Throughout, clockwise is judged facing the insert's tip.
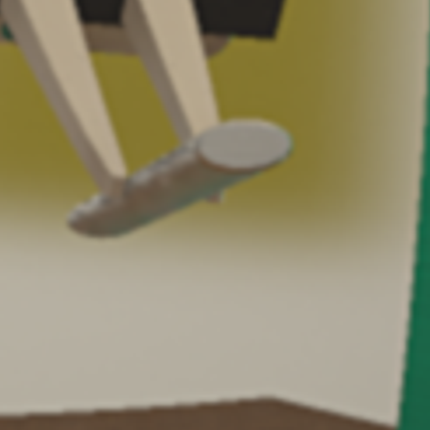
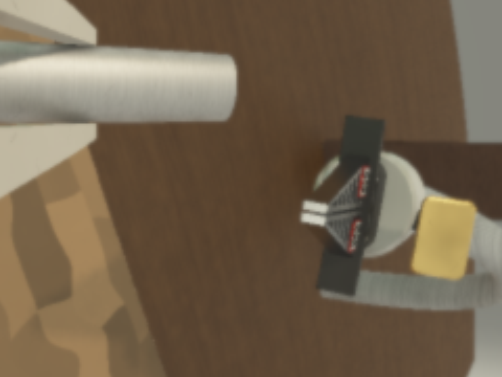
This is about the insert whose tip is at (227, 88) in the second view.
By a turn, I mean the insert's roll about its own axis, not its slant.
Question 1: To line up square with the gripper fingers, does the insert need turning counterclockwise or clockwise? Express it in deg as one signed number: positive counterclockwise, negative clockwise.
-7
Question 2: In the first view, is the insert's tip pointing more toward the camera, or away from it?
Toward
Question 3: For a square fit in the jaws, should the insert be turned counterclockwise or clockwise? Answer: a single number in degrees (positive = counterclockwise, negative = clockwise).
-7
